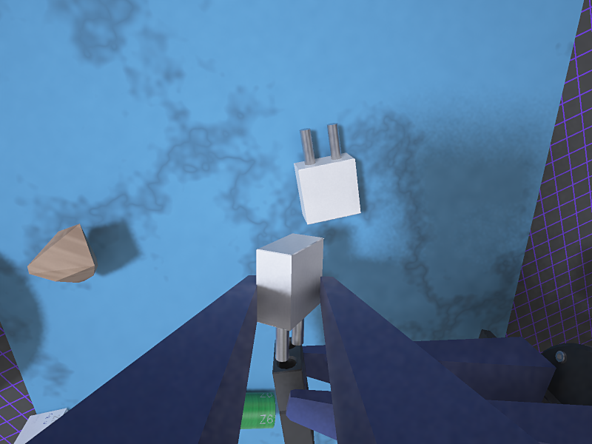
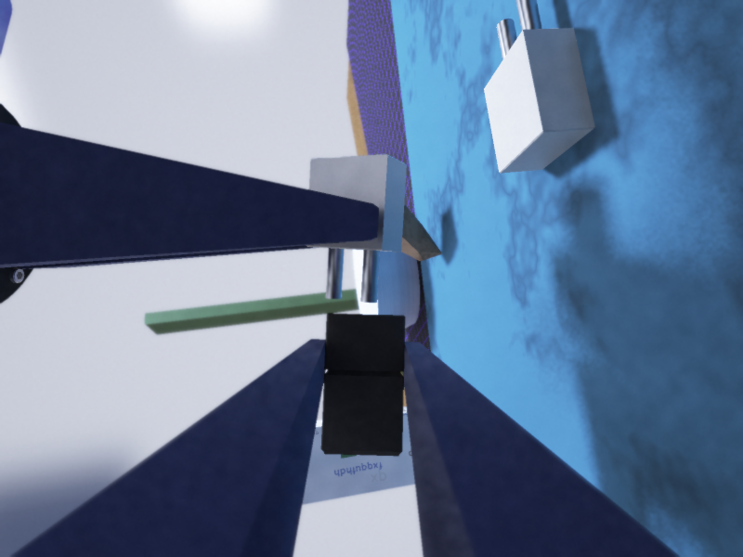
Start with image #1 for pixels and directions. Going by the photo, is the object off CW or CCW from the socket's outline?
It's off 28° CW.
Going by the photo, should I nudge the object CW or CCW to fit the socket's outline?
Nudge it 28° CCW.
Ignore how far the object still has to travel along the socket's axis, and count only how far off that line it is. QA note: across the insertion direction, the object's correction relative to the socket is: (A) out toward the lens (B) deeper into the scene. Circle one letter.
B
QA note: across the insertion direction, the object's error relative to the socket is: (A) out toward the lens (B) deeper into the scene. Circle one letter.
A
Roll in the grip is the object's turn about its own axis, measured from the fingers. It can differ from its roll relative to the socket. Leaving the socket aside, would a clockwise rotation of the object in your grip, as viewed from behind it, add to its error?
Yes
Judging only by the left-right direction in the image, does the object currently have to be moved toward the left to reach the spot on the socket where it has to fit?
Yes
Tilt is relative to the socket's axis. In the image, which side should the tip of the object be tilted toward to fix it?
Right
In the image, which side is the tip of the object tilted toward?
Left
